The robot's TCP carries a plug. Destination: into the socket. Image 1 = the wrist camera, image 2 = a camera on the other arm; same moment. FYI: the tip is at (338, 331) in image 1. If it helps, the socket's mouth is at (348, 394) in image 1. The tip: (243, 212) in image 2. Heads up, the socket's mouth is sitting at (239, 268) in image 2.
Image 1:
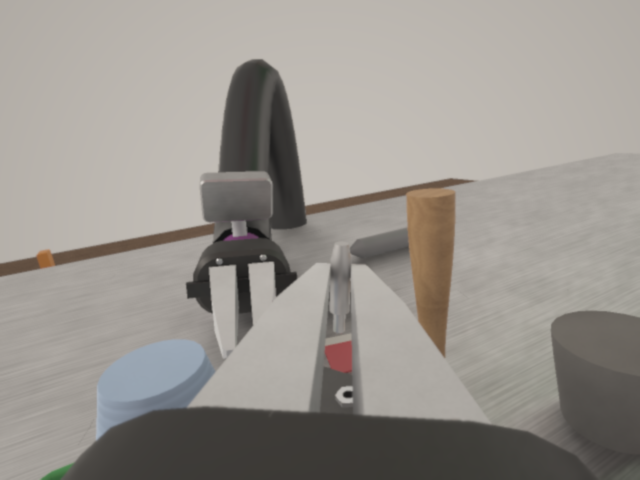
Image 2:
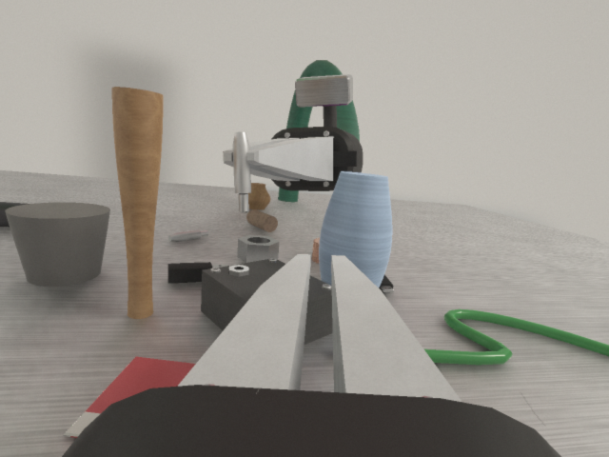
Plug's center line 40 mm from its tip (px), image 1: (341, 249)
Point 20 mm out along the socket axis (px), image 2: (241, 235)
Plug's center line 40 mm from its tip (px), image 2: (240, 138)
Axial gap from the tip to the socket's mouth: 33.7 mm
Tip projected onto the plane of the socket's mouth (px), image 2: (240, 269)
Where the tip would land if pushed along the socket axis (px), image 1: (344, 392)
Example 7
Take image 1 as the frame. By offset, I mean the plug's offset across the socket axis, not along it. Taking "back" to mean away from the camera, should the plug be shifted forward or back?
forward
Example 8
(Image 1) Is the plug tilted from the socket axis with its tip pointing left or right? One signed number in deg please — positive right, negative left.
-6
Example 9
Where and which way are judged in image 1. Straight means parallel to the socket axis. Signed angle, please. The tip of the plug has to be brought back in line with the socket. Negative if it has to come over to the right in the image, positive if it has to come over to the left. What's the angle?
-6°
